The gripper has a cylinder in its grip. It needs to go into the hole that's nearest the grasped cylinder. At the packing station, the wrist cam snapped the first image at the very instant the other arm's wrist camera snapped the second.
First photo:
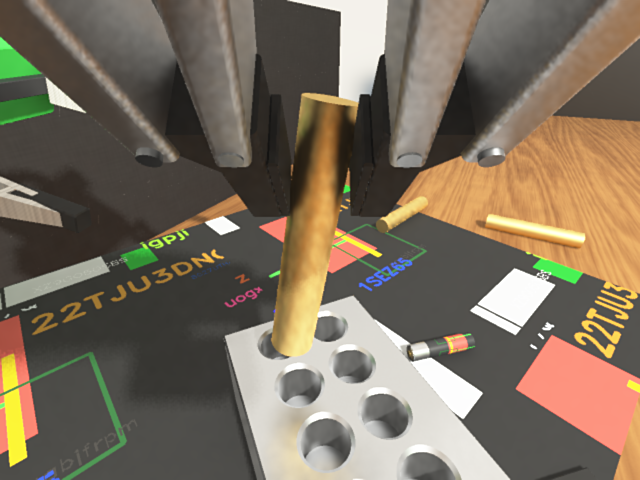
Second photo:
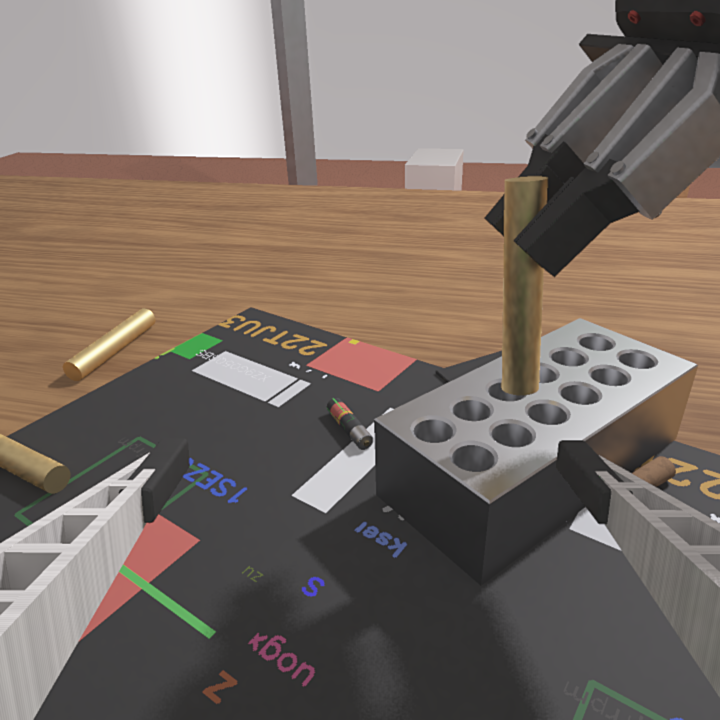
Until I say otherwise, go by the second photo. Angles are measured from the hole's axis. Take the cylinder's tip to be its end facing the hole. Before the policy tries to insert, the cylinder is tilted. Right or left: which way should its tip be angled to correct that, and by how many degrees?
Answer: Left, 5 degrees
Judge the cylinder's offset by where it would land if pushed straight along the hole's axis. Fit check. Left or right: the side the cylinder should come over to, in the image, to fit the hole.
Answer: Left
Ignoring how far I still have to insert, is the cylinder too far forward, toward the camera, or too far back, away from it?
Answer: It's too far forward.
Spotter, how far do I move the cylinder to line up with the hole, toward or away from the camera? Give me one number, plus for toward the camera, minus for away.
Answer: -2 mm
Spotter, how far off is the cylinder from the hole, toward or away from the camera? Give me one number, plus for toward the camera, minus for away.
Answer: +2 mm
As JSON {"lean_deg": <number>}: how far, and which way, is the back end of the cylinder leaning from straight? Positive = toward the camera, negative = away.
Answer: {"lean_deg": -8}
